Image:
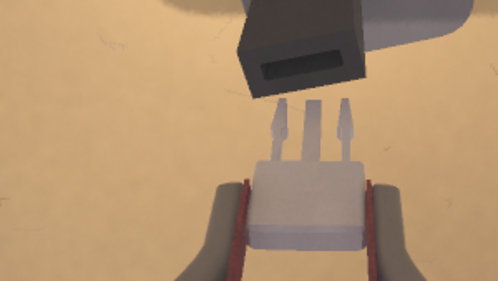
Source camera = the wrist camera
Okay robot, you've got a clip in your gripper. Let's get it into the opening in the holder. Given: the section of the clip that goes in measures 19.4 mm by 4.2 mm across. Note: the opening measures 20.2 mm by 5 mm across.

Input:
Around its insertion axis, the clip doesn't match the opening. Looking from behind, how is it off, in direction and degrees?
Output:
Clockwise by 13°
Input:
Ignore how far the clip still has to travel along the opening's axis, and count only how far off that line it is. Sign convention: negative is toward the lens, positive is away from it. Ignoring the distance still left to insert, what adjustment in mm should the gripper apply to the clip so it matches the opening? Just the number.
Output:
-10.0
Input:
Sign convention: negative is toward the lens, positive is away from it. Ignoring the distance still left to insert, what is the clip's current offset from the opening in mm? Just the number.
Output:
10.0
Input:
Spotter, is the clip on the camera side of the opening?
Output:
No
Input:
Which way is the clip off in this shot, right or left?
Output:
It's off to the right.
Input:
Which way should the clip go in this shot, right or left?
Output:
It should go left.
